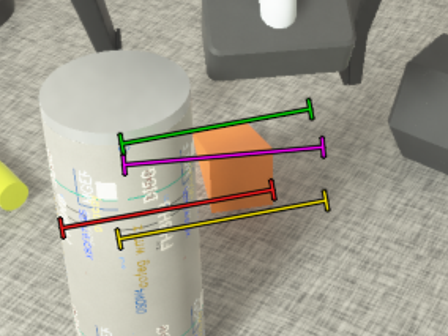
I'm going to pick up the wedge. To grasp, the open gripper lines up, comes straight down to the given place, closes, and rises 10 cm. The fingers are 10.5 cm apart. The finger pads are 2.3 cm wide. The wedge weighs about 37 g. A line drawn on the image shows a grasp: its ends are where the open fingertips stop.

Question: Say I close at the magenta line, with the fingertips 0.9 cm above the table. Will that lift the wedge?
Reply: Yes
